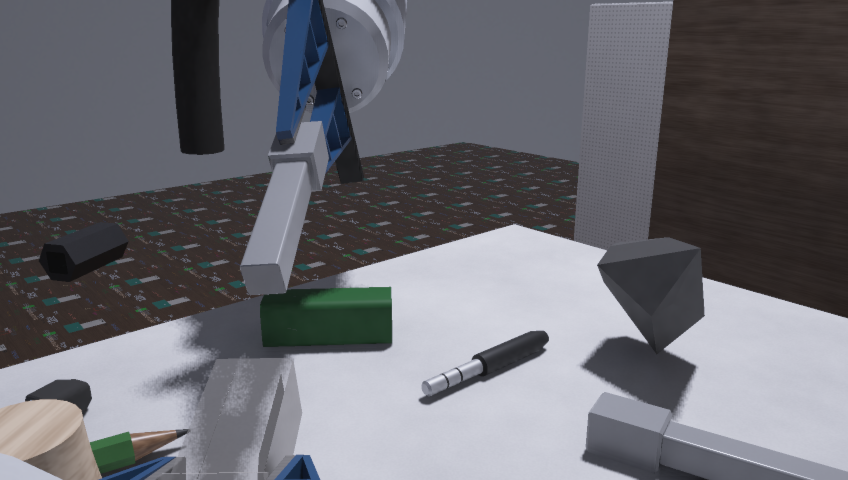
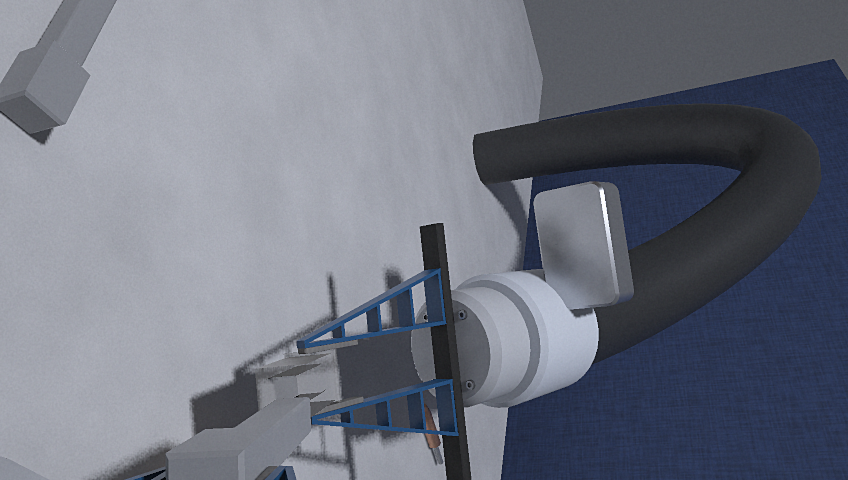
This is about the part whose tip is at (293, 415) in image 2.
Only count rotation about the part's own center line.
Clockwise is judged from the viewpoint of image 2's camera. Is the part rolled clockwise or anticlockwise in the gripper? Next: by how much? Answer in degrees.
Anticlockwise, 4°
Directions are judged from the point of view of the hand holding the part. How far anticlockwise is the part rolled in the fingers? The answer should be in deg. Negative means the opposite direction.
4
